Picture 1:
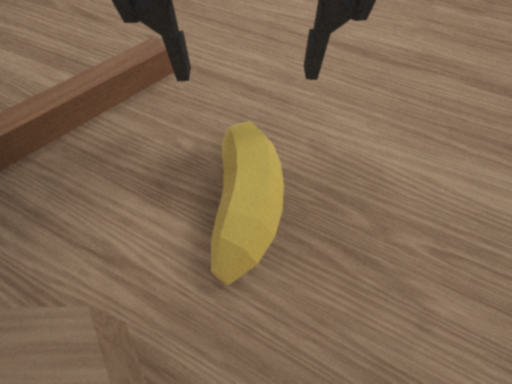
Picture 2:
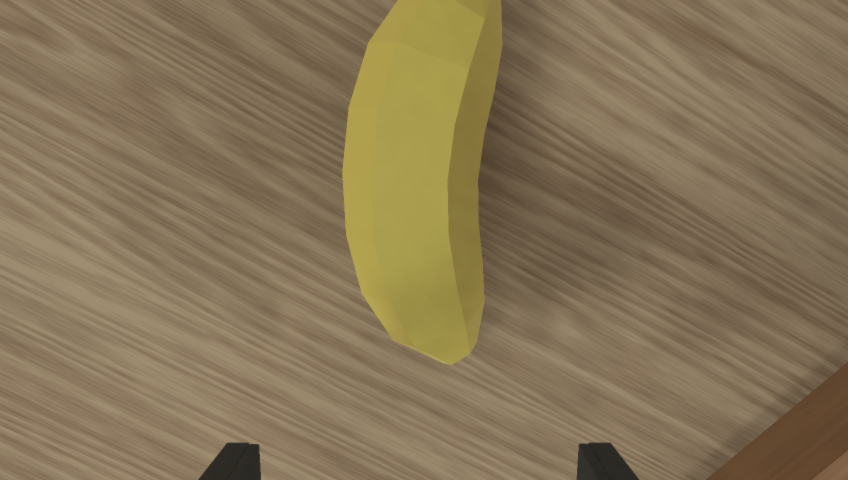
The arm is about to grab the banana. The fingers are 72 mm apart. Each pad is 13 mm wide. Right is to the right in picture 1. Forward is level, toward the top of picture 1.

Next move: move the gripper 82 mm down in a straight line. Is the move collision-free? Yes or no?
No
